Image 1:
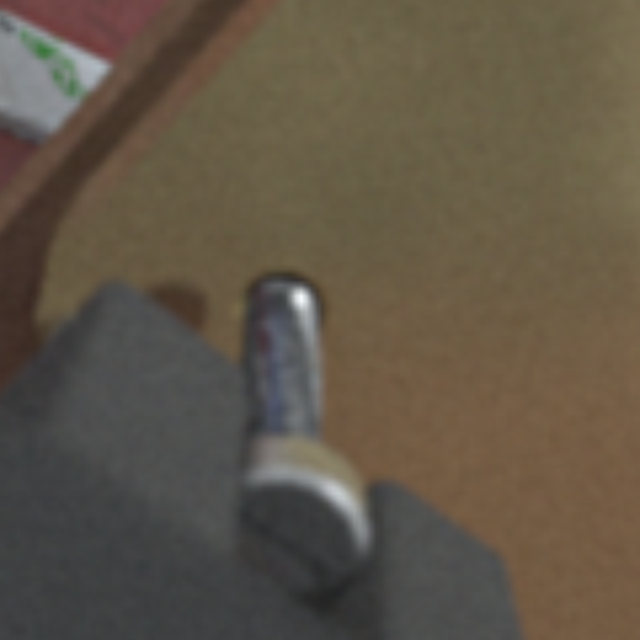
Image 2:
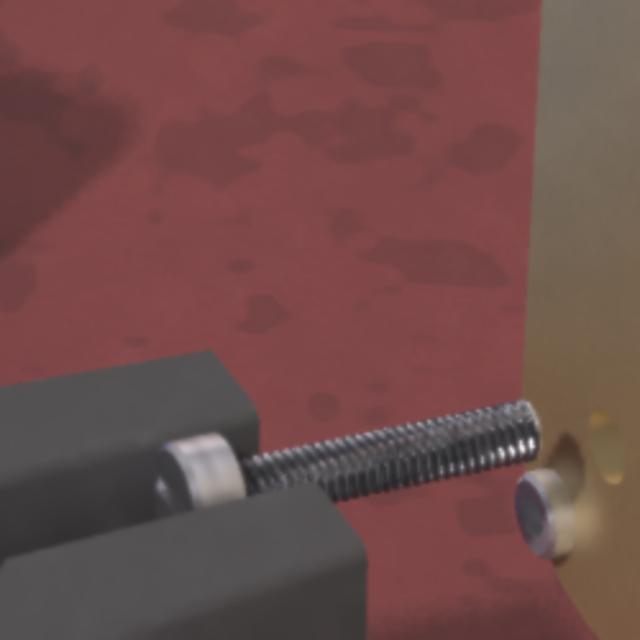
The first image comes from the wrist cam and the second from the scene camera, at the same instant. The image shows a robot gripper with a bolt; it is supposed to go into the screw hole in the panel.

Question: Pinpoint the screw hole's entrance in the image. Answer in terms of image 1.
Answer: (281, 311)

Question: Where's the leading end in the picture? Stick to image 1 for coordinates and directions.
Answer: (279, 315)

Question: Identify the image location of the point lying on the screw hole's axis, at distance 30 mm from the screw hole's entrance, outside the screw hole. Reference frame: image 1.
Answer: (273, 612)

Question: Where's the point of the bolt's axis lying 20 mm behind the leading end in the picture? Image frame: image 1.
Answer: (279, 502)

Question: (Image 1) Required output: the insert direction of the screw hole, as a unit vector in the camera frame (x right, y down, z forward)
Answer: [-0.01, -0.23, 0.97]

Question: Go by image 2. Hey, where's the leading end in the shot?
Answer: (529, 429)

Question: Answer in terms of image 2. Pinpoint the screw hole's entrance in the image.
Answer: (606, 446)

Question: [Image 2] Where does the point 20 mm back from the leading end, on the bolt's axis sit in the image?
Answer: (234, 492)

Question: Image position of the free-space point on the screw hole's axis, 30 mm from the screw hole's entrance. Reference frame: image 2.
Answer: (163, 553)

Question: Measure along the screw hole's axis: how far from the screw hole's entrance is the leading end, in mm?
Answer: 5 mm

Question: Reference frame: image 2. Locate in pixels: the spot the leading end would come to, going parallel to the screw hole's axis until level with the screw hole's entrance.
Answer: (598, 413)

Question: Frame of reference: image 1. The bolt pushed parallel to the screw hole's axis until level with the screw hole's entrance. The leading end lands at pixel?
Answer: (281, 276)

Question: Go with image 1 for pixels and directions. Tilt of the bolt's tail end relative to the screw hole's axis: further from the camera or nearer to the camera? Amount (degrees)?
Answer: Nearer, 1.2 degrees

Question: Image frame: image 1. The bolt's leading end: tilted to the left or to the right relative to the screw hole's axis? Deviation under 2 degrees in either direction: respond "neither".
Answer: neither

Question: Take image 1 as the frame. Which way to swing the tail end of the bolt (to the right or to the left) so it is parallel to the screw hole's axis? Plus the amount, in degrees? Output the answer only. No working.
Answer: Left, 0.7 degrees

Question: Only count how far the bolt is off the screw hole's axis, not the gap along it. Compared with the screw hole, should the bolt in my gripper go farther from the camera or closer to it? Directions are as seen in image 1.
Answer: It should go farther from the camera.

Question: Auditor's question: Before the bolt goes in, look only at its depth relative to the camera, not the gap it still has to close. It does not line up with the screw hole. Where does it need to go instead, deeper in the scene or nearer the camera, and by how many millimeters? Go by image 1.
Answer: Deeper in the scene, 2 mm
